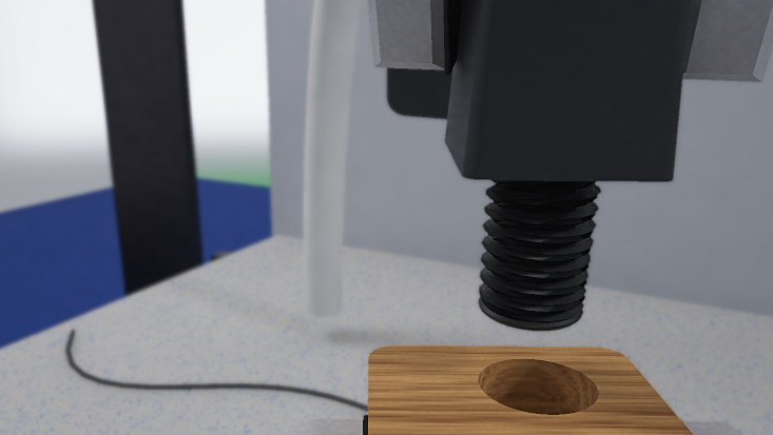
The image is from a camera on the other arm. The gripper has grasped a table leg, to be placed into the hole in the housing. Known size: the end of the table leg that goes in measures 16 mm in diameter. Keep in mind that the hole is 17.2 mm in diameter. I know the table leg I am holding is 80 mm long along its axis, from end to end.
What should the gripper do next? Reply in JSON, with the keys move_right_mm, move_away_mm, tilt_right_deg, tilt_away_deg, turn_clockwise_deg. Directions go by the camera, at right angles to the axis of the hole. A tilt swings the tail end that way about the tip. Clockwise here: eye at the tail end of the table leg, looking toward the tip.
{"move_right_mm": 2.1, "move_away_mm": -5.6, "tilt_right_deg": -1, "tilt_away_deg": 4, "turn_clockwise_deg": 0}
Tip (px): [529, 309]
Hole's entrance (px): [537, 384]
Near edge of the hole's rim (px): [535, 413]
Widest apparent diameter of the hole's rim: 121 px
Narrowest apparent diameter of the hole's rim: 53 px
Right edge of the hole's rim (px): [598, 392]
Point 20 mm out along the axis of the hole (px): [549, 254]
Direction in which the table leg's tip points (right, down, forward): [-0.01, 0.93, 0.37]
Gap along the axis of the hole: 10 mm
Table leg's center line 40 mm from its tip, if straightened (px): [553, 29]
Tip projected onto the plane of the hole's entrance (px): [524, 366]
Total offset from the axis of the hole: 6 mm
